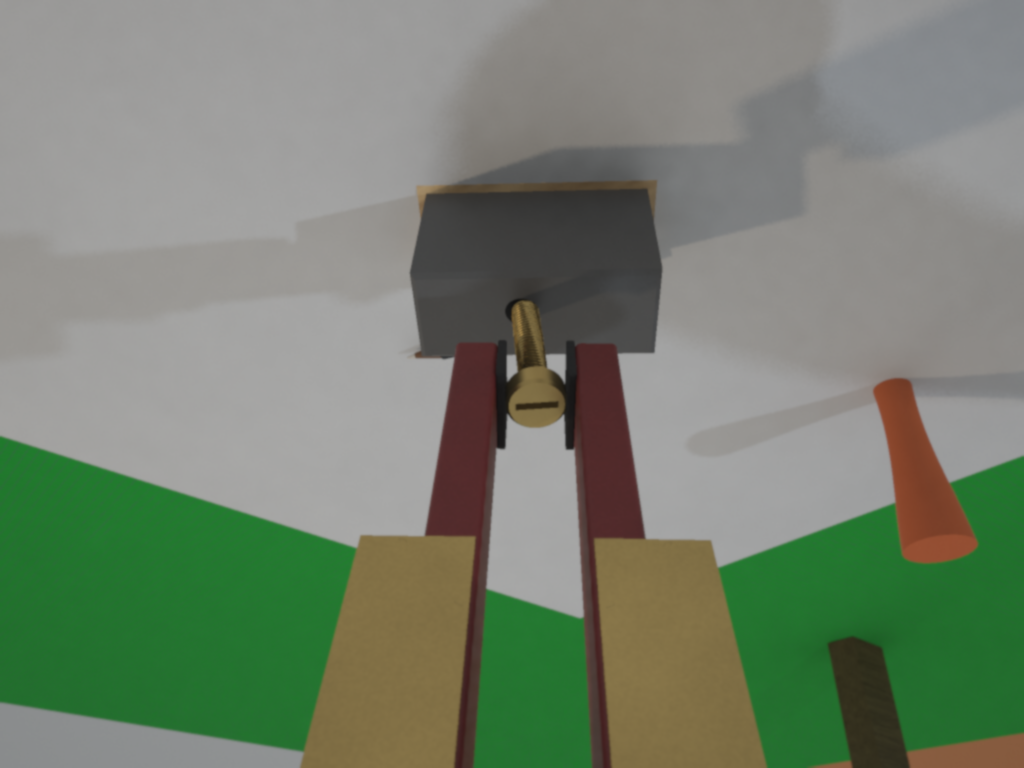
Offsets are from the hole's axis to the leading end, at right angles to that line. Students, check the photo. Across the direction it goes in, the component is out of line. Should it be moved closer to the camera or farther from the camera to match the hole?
Farther

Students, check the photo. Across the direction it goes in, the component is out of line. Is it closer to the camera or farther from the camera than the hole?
Closer

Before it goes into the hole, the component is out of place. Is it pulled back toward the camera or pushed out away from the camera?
Pulled back

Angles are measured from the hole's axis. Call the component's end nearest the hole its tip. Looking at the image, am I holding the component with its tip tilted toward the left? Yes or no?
Yes

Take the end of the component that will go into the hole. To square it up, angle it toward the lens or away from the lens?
Toward the lens

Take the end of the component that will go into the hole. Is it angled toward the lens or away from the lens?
Away from the lens

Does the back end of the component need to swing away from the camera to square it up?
Yes

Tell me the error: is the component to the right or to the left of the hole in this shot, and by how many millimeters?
To the right, 1.1 millimeters

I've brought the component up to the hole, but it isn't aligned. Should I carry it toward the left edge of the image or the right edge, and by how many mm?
The left edge, 1.1 mm

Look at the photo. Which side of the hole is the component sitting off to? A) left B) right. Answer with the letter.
B
